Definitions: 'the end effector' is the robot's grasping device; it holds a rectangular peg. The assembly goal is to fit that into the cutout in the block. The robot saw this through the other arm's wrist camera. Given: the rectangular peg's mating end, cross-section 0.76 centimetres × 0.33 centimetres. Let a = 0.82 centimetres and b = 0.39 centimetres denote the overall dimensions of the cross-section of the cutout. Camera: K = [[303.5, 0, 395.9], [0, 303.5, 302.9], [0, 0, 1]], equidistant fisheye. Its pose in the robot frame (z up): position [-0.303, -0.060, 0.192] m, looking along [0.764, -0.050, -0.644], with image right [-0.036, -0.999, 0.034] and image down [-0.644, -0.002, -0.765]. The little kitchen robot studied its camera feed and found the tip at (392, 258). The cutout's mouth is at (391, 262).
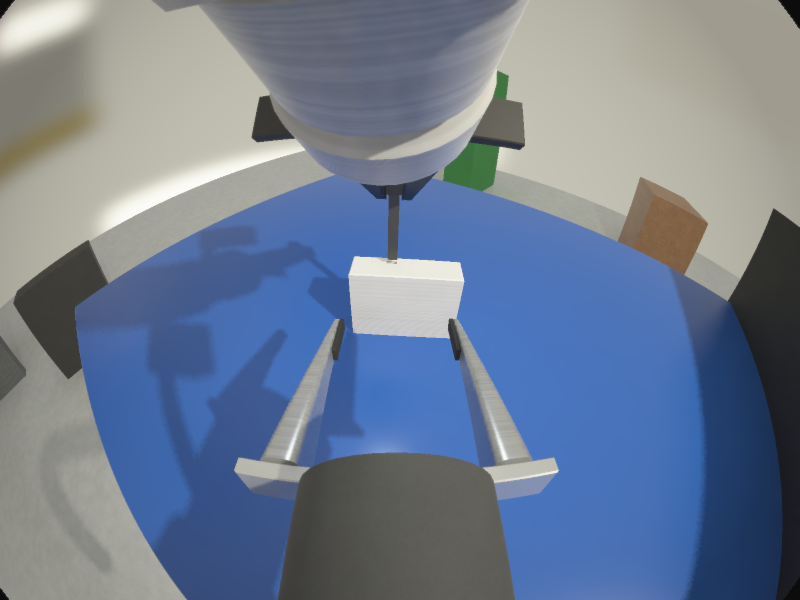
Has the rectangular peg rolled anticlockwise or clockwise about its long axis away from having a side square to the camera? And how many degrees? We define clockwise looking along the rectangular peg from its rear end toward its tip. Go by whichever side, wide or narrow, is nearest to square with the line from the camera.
Can't tell exactly from this view: somewhere between 43.0° clockwise and 3.0° anticlockwise. I'd look again from closer, or from another side.
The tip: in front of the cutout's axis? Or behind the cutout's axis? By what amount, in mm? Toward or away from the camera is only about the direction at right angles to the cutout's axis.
2 mm in front
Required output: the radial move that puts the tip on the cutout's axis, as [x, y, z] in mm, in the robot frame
[2.0, 0.6, 0.0]
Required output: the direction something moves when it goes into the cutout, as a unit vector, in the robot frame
[0.00, 0.00, -1.00]
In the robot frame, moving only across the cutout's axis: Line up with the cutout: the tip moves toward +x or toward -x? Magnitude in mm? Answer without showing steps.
2 mm +x
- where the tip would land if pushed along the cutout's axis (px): (392, 263)
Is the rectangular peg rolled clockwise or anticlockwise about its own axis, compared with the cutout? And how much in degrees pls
Hard to tell from this view: somewhere between 11.0° clockwise and 35.0° anticlockwise. I'd look again from closer, or from another side.
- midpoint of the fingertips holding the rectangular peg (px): (394, 189)
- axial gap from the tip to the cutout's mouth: 5 mm
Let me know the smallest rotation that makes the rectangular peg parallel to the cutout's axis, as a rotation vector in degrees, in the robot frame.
[0, 0, 0]
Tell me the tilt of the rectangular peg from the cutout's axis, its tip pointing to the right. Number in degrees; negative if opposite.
0.4
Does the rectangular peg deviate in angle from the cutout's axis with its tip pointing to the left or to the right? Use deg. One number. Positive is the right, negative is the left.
0.4
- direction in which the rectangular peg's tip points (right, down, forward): [-0.03, 0.76, 0.65]
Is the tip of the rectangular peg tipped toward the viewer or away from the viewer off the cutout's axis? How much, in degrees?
0.4° away
